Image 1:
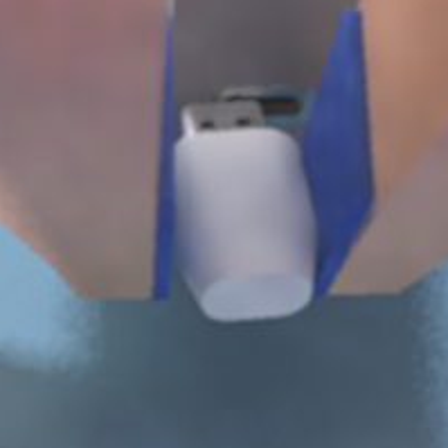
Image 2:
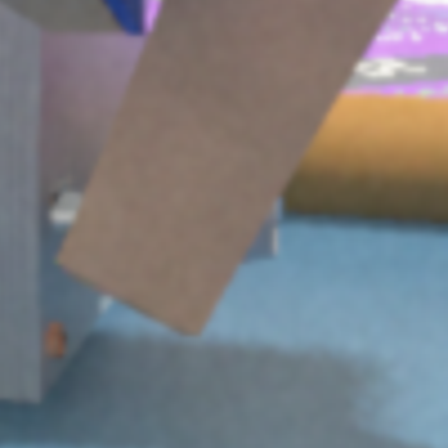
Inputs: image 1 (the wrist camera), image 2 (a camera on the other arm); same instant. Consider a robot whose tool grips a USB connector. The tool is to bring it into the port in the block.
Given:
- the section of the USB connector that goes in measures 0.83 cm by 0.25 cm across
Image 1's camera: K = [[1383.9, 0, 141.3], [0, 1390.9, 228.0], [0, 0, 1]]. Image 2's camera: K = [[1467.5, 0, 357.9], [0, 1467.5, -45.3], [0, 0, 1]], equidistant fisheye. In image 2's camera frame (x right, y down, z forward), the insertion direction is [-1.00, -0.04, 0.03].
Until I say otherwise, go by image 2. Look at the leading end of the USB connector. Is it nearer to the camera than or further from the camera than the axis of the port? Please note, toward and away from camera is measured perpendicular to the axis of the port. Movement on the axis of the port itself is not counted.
Nearer
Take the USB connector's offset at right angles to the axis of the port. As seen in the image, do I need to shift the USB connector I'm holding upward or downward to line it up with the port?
upward
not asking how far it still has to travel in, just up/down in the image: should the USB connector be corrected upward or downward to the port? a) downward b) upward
b
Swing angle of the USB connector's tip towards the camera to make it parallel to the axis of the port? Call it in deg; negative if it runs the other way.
-3.2
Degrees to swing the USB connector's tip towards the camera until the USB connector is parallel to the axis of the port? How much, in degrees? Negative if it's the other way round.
-3.2
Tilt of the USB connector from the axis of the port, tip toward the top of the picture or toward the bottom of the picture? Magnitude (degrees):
0.5 deg down
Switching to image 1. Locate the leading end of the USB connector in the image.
x=219, y=109
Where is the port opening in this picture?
x=262, y=105
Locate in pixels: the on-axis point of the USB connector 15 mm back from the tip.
x=241, y=219
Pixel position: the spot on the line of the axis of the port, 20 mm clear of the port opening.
x=284, y=255
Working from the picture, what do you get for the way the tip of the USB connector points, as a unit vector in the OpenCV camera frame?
[-0.10, -0.75, 0.65]
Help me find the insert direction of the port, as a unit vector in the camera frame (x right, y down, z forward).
[-0.05, -0.75, 0.66]
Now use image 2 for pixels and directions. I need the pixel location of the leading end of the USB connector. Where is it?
x=55, y=211
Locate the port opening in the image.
x=61, y=200
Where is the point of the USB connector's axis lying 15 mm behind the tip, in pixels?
x=191, y=219
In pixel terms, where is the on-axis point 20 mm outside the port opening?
x=237, y=211
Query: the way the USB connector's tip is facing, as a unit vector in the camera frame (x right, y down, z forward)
[-1.00, -0.04, -0.03]
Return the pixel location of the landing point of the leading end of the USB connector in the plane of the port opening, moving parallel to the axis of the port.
x=51, y=211
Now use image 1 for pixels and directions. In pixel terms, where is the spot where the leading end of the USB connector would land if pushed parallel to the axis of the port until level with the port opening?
x=219, y=106
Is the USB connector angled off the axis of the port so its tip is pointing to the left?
Yes
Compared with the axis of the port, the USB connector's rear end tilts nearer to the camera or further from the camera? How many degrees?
1.0 deg further
